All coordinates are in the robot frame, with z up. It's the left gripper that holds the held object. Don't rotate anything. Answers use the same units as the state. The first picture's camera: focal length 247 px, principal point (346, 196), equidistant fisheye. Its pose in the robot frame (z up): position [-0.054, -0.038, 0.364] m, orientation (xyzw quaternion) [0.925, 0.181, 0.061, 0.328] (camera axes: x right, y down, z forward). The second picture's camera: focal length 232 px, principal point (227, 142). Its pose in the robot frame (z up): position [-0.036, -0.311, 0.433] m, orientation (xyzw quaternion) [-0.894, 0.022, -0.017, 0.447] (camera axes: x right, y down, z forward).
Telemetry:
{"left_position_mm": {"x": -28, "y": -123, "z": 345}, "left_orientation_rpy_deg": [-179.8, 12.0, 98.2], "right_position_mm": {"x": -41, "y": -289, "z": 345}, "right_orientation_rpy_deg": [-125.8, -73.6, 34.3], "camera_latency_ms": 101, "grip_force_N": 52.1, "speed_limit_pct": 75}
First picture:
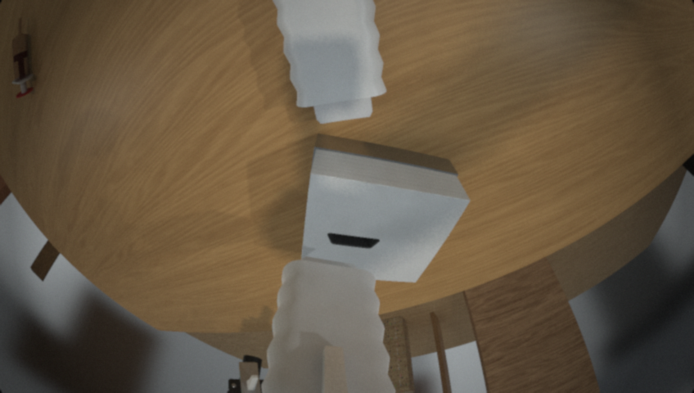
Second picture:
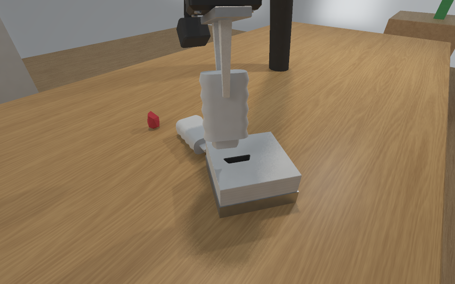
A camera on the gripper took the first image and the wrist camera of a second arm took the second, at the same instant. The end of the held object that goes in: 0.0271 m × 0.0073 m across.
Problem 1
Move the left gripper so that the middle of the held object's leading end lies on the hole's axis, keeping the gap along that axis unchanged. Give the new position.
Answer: {"x": -16, "y": -121, "z": 345}
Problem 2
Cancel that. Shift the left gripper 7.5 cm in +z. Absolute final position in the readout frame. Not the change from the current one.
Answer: {"x": -28, "y": -123, "z": 420}
